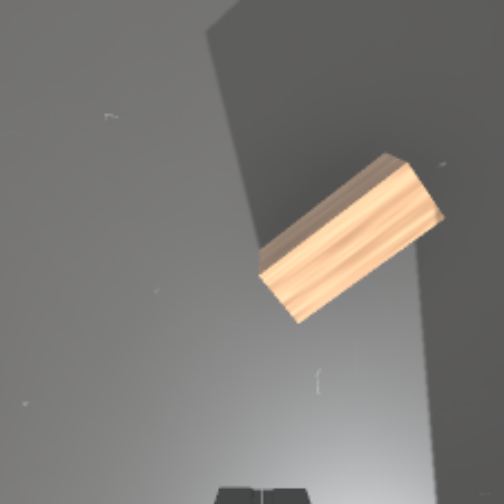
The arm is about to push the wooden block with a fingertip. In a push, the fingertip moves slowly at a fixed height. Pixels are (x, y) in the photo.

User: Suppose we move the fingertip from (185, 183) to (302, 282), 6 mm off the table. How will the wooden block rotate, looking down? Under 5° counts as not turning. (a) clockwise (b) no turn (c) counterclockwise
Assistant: c
